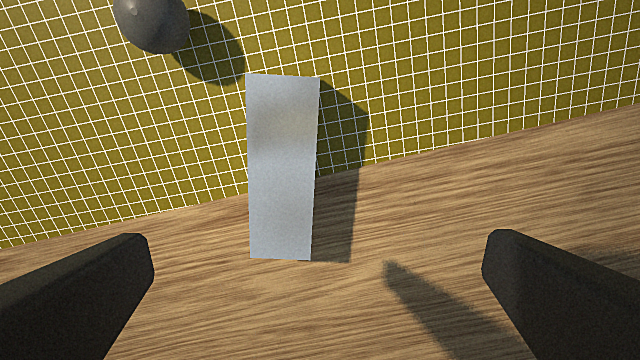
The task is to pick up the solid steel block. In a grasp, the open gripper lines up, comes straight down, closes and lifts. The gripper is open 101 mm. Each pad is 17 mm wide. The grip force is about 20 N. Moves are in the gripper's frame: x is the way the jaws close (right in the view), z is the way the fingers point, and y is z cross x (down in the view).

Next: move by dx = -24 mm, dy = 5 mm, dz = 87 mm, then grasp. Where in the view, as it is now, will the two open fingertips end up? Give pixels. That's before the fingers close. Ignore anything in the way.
(190, 178) and (362, 176)

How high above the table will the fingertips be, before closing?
17 mm

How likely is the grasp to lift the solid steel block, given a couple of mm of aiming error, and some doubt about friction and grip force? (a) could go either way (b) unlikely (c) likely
c

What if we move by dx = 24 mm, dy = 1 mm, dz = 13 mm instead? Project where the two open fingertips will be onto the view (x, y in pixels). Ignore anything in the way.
(242, 236) and (532, 233)

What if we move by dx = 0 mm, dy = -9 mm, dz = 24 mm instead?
(180, 198) and (454, 195)

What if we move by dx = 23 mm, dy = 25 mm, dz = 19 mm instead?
(248, 281) and (505, 278)

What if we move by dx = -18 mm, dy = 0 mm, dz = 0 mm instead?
(90, 256) and (424, 253)
